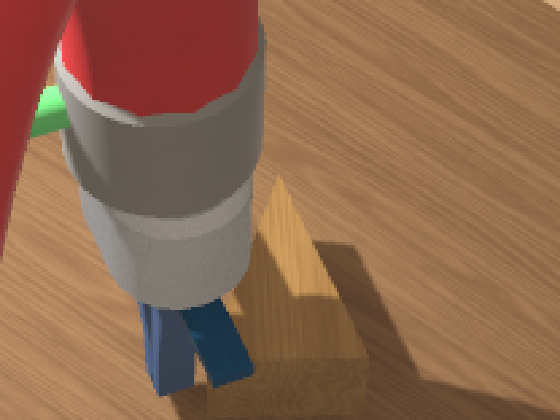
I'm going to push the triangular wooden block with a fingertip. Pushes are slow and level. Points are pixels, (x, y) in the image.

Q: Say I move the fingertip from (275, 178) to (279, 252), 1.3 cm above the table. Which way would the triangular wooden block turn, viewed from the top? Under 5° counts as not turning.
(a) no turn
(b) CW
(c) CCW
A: a
